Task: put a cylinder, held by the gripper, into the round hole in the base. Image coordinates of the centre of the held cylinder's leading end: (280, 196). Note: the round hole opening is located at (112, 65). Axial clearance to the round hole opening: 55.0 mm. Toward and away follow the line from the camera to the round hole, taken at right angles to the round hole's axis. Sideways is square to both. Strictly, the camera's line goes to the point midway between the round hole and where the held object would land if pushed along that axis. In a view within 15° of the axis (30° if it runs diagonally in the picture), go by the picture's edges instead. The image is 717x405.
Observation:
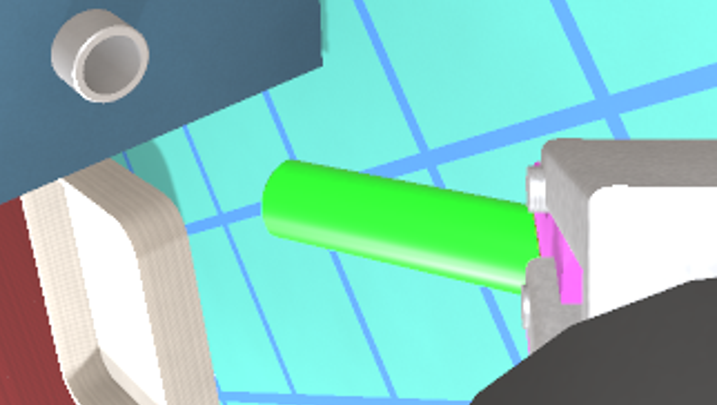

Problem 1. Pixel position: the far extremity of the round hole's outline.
(132, 80)
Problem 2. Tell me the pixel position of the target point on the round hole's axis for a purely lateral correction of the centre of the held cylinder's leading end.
(280, 196)
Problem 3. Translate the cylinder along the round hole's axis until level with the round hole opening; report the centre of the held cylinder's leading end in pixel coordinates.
(113, 65)
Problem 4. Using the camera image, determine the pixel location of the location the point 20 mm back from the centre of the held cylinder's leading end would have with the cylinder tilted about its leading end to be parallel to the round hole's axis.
(363, 261)
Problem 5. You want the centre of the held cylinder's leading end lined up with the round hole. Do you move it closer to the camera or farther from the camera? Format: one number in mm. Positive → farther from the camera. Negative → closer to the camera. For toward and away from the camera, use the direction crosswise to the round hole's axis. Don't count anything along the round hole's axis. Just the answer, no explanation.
-0.1
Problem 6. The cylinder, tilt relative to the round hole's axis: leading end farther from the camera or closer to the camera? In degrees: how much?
6 degrees closer
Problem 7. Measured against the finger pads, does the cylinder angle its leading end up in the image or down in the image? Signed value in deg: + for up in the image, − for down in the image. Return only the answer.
-8
